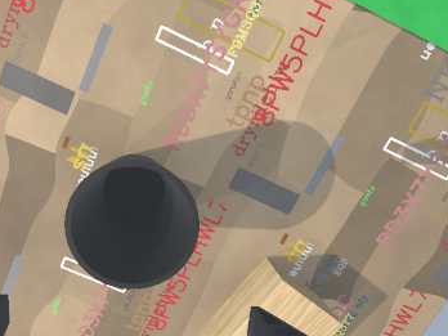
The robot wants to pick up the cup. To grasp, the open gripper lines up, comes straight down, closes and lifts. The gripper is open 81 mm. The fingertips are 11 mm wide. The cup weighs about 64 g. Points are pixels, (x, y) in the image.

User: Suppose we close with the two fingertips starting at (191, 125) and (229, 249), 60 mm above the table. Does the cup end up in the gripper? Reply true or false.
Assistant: false
